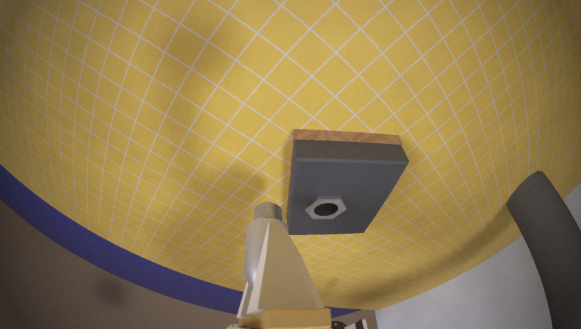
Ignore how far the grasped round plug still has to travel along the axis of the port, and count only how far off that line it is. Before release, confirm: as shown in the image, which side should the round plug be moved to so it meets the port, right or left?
Right
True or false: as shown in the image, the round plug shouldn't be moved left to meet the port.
True
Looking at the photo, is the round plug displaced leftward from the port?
Yes
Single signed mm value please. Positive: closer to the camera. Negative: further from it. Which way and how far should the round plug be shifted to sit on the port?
-22.6
